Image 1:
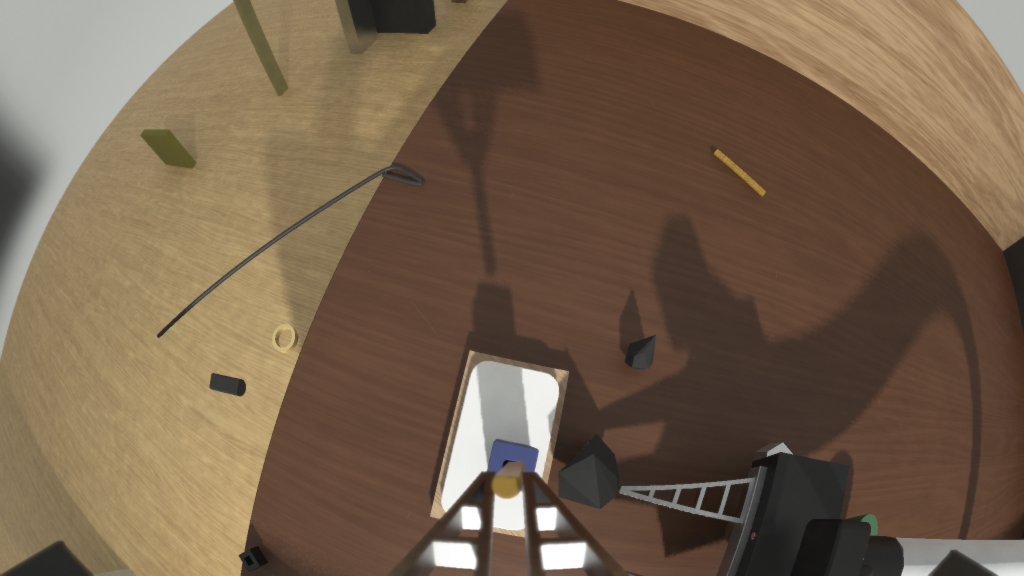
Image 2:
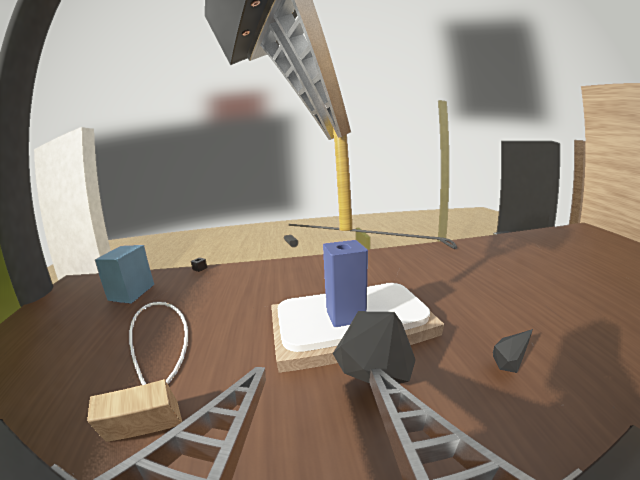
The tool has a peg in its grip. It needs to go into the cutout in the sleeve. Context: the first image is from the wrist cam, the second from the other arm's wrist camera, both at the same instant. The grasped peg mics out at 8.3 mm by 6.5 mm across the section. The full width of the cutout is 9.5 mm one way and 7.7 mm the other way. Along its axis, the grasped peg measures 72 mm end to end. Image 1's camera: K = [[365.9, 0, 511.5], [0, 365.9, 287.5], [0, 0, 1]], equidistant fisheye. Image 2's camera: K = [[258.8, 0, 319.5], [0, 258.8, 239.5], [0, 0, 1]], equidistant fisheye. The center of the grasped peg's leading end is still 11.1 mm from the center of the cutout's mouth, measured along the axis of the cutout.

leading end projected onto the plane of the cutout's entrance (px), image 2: (347, 247)
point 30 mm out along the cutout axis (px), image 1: (514, 473)
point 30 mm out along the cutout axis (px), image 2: (343, 198)

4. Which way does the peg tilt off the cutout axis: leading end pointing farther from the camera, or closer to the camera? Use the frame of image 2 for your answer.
closer
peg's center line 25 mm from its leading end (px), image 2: (344, 188)
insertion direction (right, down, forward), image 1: [-0.03, 0.39, 0.92]
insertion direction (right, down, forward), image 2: [0.05, 0.96, 0.29]
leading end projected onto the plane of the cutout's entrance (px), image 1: (515, 465)
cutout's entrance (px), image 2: (344, 246)

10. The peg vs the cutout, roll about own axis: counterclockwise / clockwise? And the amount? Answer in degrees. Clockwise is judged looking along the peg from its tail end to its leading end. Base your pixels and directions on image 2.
11° counterclockwise

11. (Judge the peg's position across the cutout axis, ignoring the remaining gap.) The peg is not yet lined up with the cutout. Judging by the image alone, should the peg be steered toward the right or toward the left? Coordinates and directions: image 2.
Toward the left

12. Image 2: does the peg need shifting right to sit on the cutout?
no
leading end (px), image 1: (516, 467)

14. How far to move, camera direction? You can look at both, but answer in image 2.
1 mm away from the camera.

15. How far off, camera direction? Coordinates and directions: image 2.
1 mm too close to the camera.
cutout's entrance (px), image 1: (511, 466)
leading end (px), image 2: (346, 229)

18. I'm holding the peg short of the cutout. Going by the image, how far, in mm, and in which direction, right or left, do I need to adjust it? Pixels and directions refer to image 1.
2 mm, left

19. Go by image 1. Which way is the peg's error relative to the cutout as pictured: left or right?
Right
